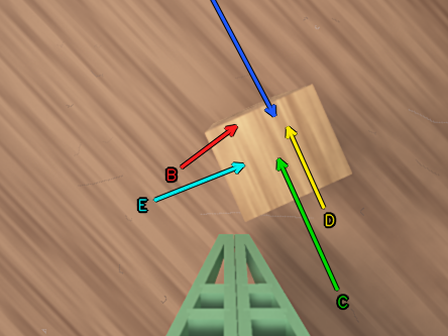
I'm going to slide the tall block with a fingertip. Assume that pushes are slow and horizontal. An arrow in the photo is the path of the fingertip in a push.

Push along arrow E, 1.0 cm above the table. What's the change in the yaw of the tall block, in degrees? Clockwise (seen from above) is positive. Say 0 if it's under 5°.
-22
